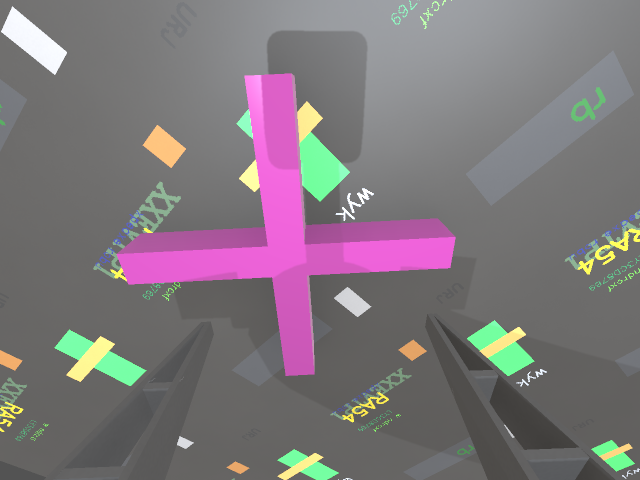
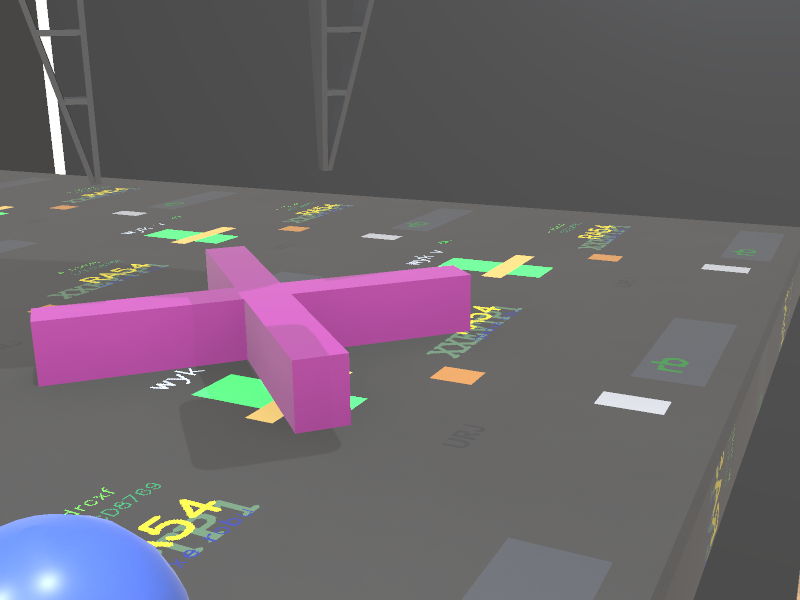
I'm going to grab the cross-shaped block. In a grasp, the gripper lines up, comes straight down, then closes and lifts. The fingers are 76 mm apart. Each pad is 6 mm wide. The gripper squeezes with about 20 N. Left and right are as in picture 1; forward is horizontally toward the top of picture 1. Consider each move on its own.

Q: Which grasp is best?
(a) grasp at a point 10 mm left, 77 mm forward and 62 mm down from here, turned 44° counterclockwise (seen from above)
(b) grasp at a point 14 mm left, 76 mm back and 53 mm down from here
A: (b)
